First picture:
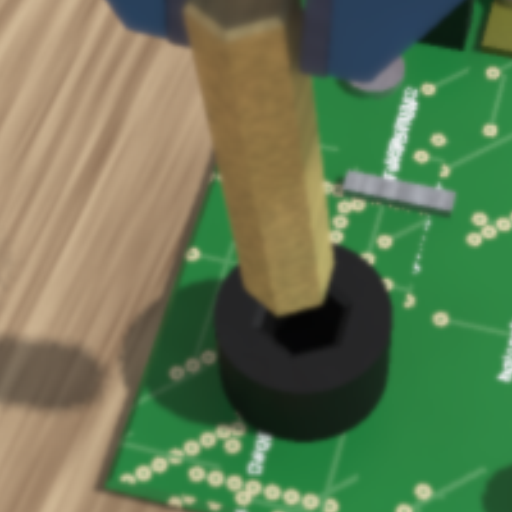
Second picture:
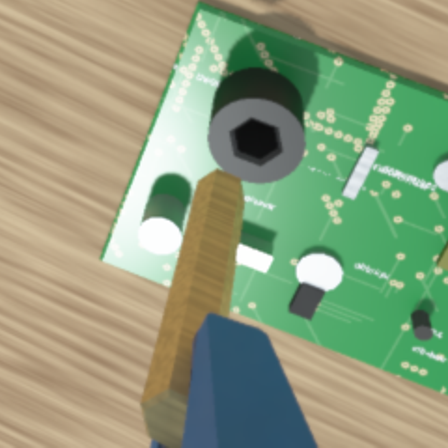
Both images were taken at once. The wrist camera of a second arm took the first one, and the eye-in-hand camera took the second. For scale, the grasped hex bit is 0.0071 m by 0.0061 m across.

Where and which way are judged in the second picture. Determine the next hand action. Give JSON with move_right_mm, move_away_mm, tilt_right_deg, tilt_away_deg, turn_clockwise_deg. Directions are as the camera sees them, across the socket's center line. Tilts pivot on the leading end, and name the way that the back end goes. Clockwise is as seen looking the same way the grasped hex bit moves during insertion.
{"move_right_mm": 4.4, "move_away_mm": 1.0, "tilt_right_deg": 3, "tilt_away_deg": 4, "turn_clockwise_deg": 0}
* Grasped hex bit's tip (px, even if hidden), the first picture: (289, 278)
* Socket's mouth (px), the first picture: (302, 313)
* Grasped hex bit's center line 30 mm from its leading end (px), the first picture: (250, 48)
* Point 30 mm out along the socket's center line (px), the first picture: (299, 98)
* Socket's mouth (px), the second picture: (256, 141)
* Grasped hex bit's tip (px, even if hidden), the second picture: (221, 189)
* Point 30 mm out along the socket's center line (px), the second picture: (248, 298)
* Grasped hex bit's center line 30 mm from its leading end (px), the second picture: (185, 371)
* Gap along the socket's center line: 0.0132 m
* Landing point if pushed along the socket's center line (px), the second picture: (227, 132)
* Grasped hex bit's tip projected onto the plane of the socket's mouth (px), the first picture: (291, 359)
